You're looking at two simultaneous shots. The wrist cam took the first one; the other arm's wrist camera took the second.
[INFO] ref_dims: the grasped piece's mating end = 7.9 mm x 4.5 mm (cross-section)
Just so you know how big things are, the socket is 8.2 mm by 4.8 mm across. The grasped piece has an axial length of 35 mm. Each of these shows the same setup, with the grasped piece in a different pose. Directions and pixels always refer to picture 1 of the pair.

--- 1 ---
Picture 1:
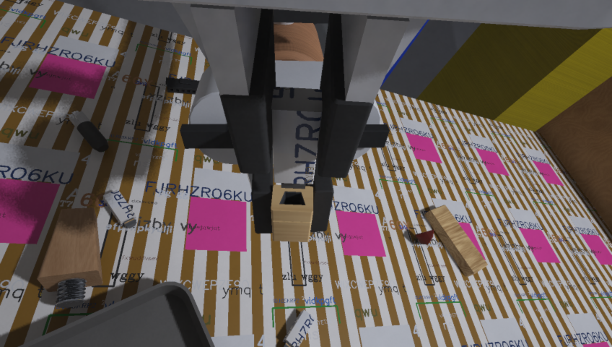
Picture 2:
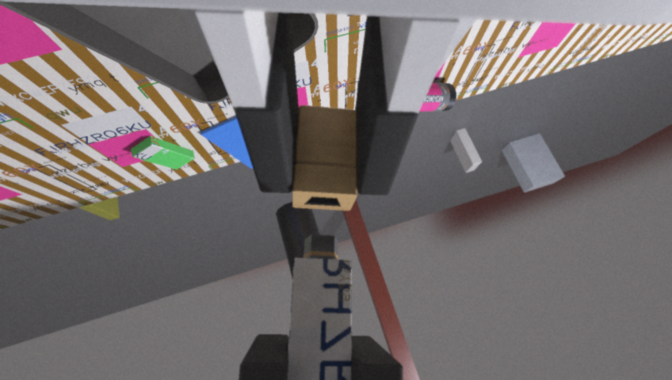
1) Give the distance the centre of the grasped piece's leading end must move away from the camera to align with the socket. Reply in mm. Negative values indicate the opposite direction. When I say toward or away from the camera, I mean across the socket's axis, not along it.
0
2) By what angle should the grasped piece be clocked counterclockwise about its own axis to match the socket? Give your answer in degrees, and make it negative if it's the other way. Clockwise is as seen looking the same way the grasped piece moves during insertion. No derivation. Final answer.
0
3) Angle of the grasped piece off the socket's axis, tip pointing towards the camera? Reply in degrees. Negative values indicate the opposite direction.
0
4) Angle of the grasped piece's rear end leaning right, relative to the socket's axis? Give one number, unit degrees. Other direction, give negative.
0
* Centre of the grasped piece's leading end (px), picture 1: (293,183)
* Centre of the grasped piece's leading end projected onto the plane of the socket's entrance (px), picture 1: (292,198)

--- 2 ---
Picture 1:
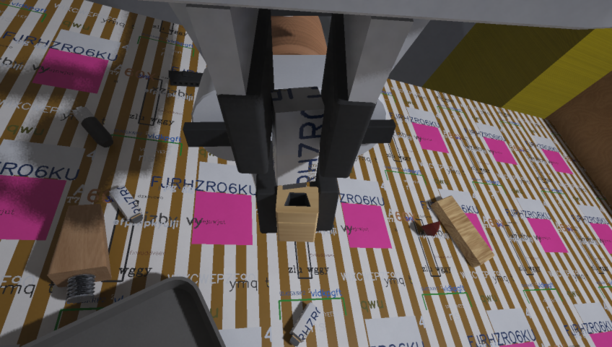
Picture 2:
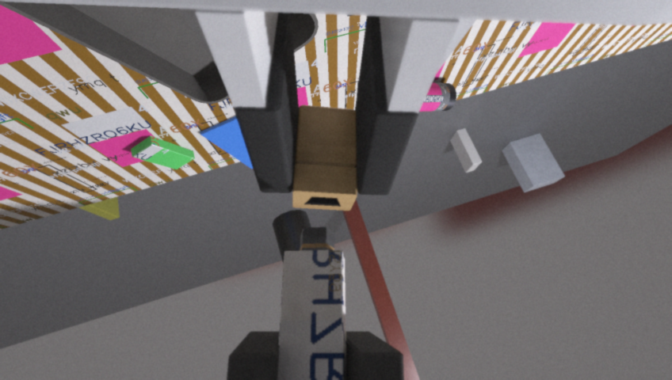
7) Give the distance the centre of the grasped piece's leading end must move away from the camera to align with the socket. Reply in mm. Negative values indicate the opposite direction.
-2
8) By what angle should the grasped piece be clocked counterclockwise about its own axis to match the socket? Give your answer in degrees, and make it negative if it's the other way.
-12
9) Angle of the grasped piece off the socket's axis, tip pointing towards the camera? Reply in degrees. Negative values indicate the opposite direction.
2
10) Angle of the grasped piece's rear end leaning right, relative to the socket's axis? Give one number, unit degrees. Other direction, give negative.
1
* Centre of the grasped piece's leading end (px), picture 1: (293,183)
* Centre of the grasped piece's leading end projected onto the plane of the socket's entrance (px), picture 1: (293,195)

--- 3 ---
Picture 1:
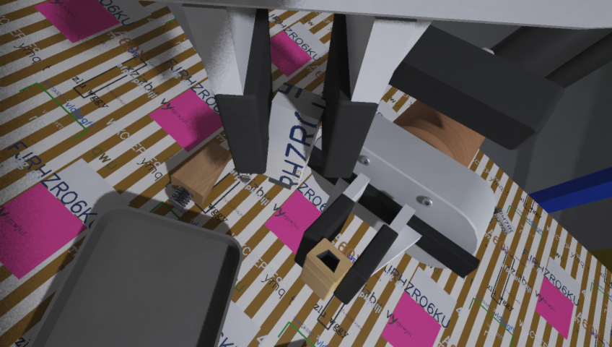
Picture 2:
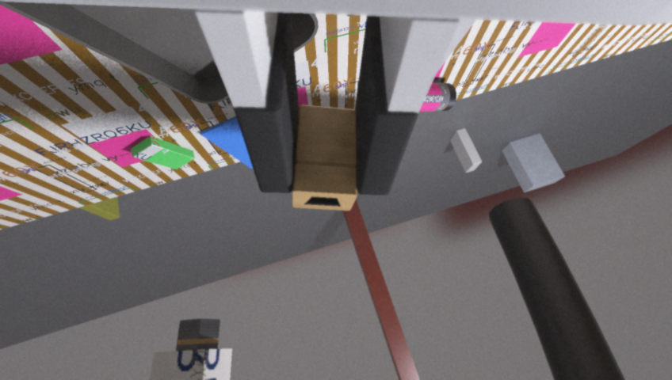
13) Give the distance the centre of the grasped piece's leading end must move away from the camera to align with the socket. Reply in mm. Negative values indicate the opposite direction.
-10
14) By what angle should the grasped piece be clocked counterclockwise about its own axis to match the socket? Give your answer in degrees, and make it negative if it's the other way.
-26
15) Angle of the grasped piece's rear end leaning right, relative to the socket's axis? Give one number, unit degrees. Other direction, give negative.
4
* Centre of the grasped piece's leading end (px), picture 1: (281,180)
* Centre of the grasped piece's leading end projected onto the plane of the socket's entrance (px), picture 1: (277,220)
